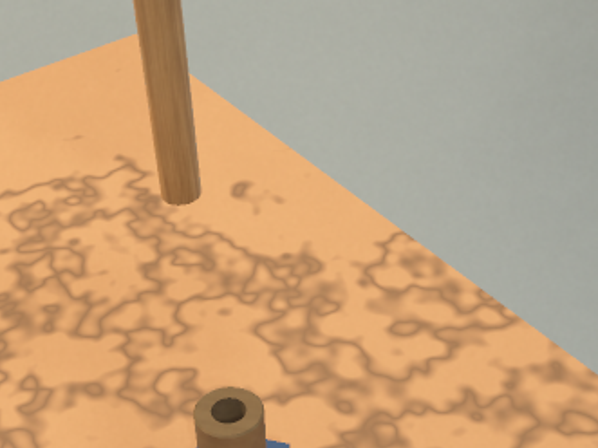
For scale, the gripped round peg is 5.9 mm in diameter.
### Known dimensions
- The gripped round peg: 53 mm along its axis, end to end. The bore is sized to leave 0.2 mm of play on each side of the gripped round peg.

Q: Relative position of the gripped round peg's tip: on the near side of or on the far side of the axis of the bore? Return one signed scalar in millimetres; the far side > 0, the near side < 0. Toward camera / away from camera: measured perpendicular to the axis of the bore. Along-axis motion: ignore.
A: 1.5
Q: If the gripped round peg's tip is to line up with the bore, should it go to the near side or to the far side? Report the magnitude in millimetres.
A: 1.5 mm to the near side
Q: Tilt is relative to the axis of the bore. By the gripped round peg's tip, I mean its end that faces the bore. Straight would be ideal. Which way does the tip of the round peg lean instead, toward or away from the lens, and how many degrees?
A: Away from the lens, 2.2°
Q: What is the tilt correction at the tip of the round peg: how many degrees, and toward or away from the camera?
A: 2.2° toward the camera
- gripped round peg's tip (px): [181, 192]
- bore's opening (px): [228, 410]
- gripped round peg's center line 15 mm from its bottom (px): [169, 98]
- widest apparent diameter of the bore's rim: 36 px
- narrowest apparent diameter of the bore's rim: 26 px
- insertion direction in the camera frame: [0.08, 0.66, 0.75]
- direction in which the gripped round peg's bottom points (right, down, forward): [0.08, 0.63, 0.77]
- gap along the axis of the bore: 44.4 mm
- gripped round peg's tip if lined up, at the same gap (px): [209, 196]
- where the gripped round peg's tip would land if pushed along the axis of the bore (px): [205, 406]
